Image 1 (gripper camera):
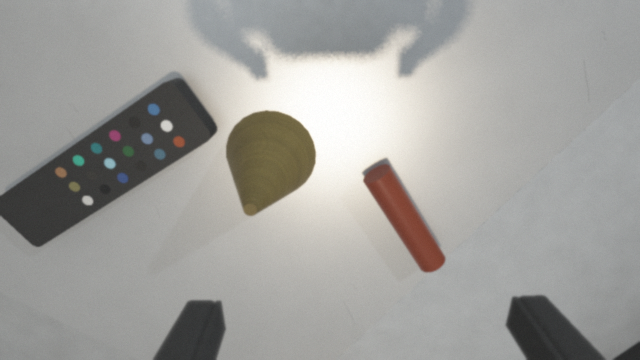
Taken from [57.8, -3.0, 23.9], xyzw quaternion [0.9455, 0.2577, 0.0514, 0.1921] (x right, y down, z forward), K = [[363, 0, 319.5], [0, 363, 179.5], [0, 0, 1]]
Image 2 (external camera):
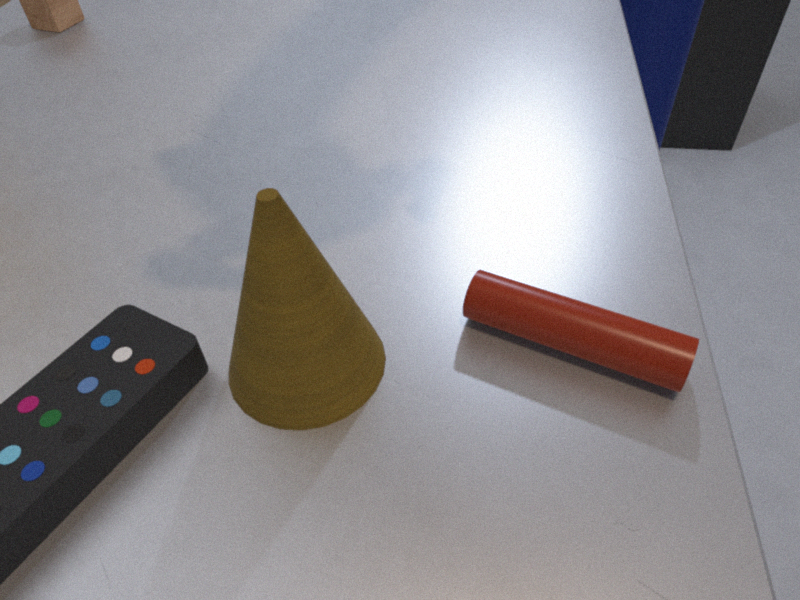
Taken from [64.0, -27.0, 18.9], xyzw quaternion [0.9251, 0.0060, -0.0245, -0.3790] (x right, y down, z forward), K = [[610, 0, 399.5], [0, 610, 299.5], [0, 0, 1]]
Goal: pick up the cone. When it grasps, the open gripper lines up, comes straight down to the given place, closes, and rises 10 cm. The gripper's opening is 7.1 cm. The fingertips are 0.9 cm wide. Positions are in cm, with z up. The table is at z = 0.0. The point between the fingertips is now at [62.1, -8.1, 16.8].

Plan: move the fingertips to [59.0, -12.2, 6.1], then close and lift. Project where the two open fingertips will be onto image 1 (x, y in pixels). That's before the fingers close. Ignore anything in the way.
[188, 198] and [319, 196]

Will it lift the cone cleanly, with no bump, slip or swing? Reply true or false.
true

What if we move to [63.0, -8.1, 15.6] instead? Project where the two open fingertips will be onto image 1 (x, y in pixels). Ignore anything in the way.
[261, 297] and [510, 294]

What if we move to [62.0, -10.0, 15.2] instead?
[206, 314] and [436, 311]
